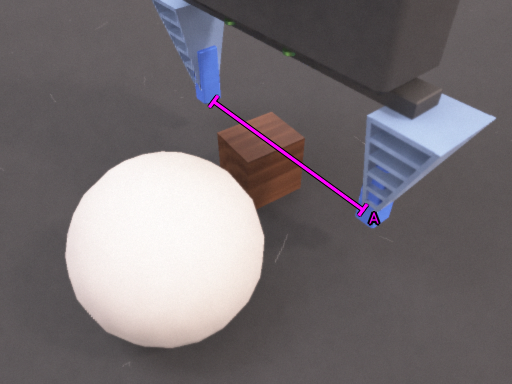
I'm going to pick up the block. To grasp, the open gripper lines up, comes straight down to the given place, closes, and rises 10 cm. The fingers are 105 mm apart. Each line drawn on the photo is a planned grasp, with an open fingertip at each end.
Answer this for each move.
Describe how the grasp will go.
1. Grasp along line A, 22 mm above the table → It's held firmly, and lifts cleanly.
